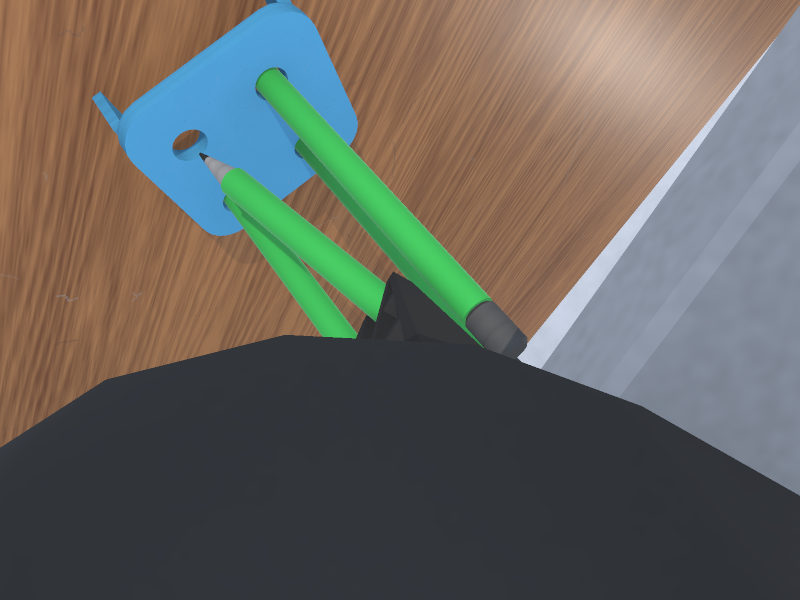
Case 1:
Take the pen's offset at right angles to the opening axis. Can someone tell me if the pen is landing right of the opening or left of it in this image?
It's landing right of it.

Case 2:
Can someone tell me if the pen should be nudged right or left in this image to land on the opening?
It should be nudged left.

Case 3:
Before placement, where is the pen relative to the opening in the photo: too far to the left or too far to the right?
It's too far to the right.

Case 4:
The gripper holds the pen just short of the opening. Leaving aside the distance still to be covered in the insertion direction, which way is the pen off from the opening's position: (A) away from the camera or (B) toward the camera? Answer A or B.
A

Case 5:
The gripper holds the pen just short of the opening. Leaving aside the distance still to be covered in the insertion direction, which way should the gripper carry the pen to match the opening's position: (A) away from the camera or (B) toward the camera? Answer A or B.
B

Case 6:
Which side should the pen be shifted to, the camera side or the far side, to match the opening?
The camera side, 1.7 mm.

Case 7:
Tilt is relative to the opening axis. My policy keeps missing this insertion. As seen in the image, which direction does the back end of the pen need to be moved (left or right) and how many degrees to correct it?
Left, 10 degrees

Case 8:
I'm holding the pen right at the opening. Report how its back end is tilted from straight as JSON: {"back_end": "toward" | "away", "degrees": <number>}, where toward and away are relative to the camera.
{"back_end": "toward", "degrees": 2}
